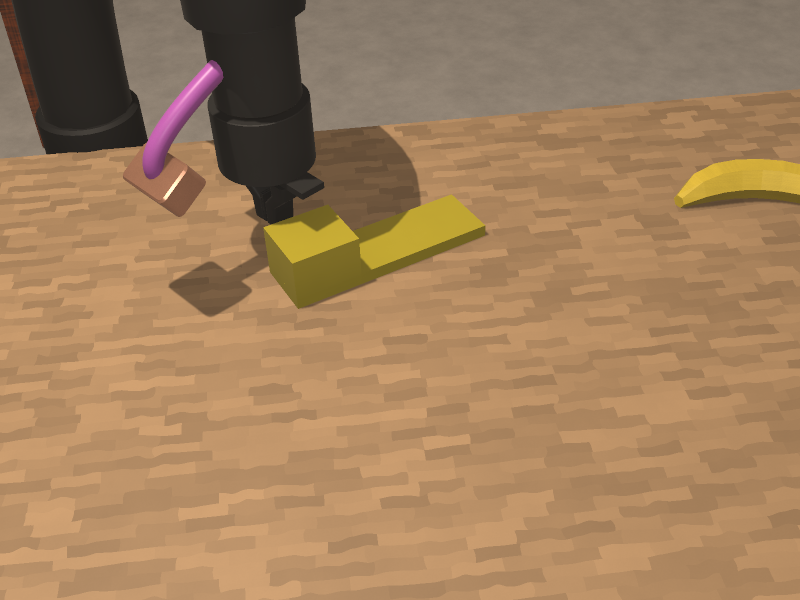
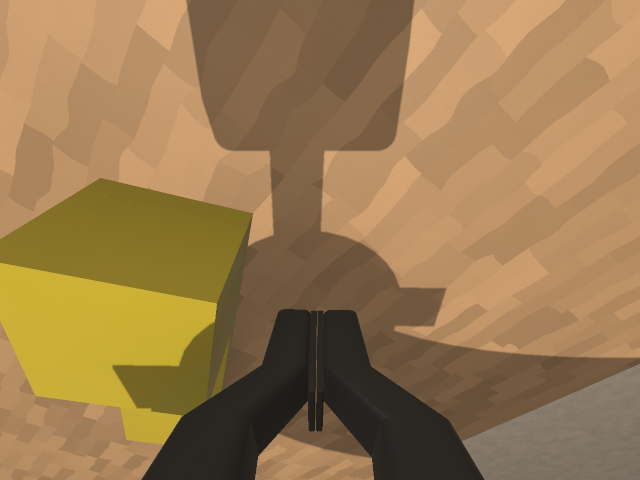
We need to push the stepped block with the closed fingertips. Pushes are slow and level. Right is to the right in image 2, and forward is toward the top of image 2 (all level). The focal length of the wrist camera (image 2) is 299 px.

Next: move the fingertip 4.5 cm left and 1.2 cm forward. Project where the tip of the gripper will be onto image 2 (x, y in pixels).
[160, 304]

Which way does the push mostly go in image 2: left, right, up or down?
left

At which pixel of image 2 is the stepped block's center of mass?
[161, 336]

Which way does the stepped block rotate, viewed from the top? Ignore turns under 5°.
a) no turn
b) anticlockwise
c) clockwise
b
